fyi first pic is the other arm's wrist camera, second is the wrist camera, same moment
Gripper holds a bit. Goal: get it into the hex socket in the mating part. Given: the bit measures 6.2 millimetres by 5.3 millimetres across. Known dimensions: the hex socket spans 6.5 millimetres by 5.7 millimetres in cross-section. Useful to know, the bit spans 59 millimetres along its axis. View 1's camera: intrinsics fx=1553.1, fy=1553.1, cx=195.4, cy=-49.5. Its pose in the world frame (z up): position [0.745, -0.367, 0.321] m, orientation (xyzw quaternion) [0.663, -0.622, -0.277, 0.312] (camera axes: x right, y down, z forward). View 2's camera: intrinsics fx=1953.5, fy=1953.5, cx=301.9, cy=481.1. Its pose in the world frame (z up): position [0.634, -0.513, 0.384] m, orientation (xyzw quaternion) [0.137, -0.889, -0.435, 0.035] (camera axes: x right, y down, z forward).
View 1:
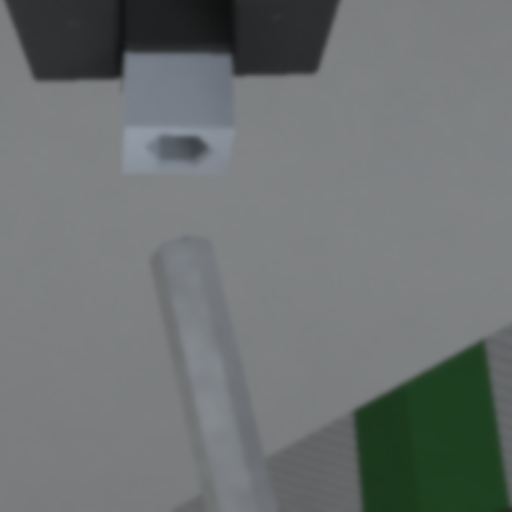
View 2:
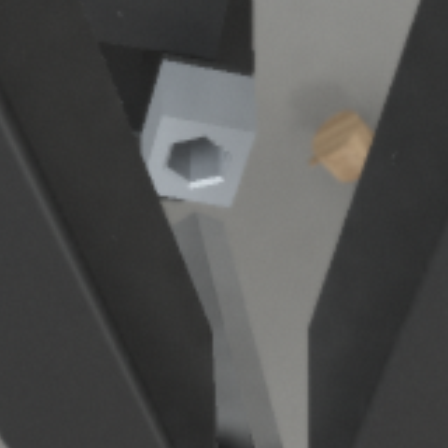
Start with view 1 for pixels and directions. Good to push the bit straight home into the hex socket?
Not yet. Tilt the bit's rear end 12 degrees left and 6 degrees to the near side, pivoting on its tip. Roll it 14 degrees clockwise, as seen from its rear end. Then push it straight in.
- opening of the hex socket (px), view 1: [177, 151]
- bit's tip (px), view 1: [179, 246]
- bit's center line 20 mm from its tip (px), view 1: [229, 457]
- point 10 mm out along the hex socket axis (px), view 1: [179, 244]
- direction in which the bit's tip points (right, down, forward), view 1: [-0.23, -0.85, 0.48]
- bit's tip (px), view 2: [196, 234]
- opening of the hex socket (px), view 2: [197, 162]
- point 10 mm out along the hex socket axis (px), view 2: [197, 232]
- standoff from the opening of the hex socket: 10.3 mm
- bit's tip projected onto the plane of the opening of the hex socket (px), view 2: [196, 162]
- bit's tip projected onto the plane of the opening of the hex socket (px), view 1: [177, 150]
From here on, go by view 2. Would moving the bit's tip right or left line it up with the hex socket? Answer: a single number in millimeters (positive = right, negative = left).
0.1
